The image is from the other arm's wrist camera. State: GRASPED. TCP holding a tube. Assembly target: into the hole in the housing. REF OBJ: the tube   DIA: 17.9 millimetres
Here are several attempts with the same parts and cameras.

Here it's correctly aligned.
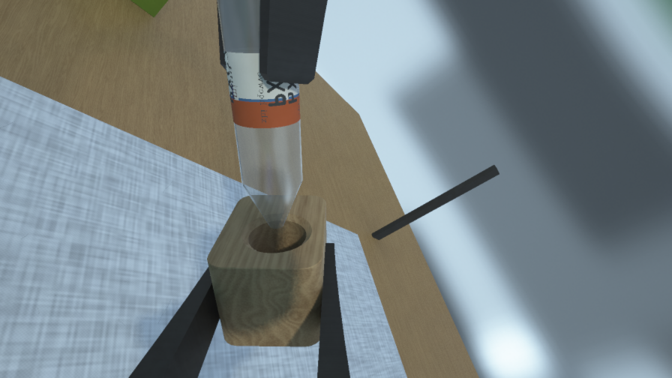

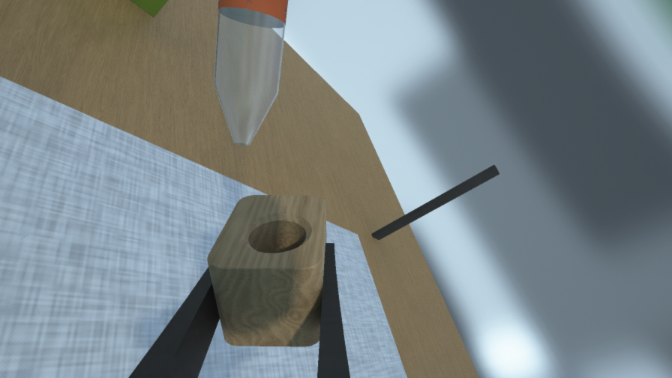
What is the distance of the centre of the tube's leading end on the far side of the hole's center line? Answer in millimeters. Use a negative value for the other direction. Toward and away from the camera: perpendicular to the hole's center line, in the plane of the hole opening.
+7
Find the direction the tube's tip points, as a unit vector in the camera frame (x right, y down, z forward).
[-0.15, 0.96, 0.23]
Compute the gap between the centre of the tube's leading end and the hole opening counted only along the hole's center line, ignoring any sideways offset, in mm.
28
